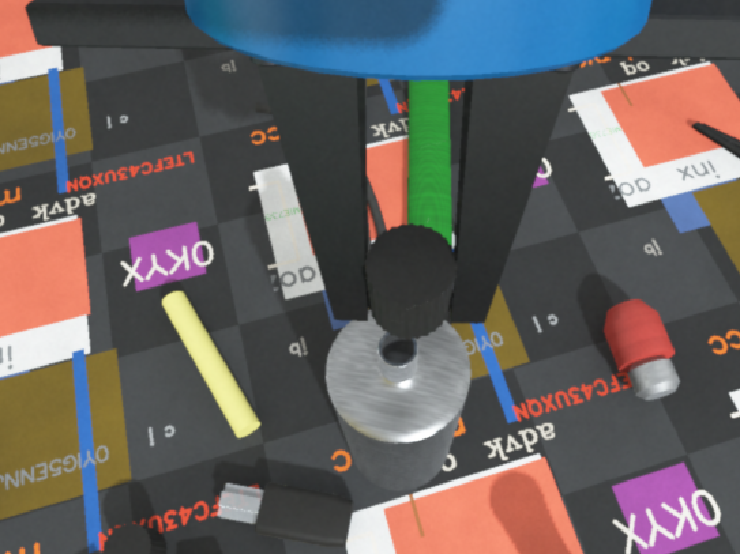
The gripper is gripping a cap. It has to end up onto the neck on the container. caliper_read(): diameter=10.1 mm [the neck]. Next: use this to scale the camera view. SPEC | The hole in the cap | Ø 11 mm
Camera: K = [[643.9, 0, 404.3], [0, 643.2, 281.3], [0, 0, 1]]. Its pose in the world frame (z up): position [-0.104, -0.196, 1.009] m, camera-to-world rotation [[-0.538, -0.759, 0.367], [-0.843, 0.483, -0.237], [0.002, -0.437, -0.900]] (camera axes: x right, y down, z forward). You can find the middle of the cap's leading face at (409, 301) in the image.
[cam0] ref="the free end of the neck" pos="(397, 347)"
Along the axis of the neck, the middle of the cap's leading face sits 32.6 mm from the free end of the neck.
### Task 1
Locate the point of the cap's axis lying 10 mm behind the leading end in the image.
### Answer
(410, 279)

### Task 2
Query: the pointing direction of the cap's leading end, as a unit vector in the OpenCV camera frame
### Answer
[-0.01, 0.44, 0.90]

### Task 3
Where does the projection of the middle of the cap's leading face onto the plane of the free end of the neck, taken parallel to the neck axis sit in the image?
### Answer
(408, 355)

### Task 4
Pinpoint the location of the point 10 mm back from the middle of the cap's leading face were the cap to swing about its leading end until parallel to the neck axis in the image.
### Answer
(410, 279)

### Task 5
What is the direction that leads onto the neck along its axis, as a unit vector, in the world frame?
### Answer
[0.00, 0.00, -1.00]

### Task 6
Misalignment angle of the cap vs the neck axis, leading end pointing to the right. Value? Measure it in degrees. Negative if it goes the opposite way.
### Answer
0

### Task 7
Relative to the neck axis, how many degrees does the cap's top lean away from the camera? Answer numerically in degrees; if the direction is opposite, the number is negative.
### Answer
0

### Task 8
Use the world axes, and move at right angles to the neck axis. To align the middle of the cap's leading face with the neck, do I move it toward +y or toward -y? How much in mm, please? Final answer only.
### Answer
1.2 mm +y

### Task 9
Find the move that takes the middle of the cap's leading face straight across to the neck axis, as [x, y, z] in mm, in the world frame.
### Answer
[3.0, 1.2, 0.0]

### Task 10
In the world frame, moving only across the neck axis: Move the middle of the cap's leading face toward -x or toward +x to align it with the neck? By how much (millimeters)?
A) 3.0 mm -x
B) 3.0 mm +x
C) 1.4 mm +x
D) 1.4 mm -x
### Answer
B

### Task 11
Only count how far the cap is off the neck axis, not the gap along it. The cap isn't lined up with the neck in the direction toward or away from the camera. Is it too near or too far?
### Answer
Too near

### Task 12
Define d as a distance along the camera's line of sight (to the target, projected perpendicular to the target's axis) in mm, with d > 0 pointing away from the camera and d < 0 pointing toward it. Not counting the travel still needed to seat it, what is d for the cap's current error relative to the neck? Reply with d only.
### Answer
-1.9
